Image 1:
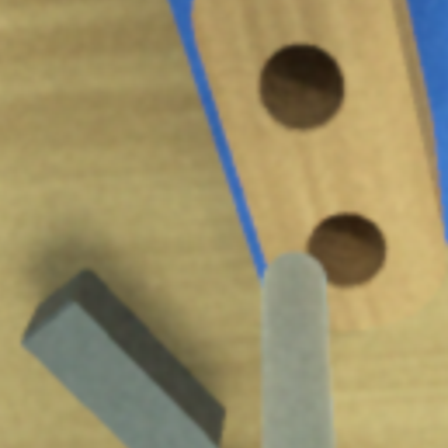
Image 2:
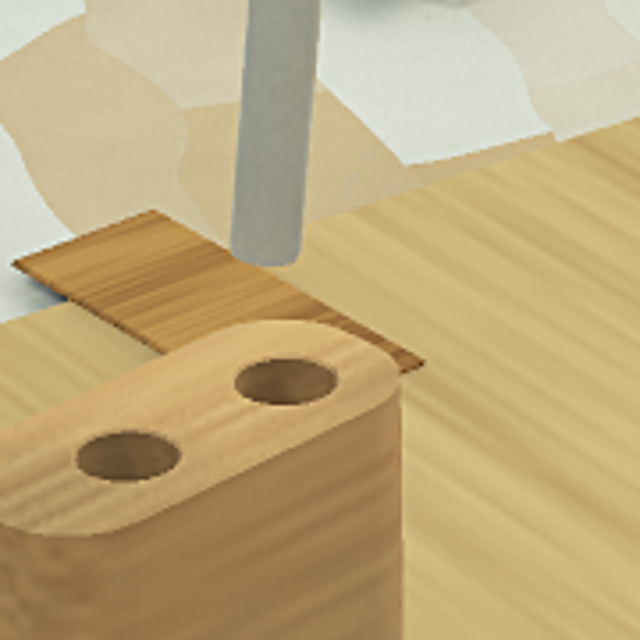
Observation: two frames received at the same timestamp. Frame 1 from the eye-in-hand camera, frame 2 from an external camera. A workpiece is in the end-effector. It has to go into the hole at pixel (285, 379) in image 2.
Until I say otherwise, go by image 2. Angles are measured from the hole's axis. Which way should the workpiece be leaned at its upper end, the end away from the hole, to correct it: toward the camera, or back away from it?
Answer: Toward the camera

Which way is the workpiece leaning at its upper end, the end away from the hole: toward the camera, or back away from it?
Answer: Back away from it

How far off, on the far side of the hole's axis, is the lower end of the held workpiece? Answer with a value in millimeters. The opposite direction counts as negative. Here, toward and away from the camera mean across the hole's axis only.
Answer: -8.5

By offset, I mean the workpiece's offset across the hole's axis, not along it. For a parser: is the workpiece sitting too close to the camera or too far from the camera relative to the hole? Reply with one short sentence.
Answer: It is too close to the camera.

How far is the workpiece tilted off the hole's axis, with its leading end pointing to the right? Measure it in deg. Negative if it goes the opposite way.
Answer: -6

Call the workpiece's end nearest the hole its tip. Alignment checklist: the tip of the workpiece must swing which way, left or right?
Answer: right
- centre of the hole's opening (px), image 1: (346, 251)
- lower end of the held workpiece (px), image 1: (294, 275)
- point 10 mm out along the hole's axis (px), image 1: (345, 281)
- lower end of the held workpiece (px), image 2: (264, 255)
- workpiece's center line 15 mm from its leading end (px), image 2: (274, 128)
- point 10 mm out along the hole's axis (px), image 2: (283, 302)
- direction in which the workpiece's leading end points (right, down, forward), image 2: [-0.06, 0.95, 0.30]
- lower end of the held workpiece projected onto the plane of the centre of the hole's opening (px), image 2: (268, 415)
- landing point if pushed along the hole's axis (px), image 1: (302, 213)

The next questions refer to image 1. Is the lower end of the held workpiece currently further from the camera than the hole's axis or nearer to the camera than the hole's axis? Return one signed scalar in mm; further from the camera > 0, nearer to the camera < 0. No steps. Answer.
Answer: -5.2

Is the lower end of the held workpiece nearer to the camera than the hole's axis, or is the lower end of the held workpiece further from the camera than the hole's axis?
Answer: nearer

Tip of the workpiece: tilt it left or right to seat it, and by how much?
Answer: Right by 4°

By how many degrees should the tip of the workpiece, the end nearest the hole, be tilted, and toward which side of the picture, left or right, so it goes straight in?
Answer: 4° to the right
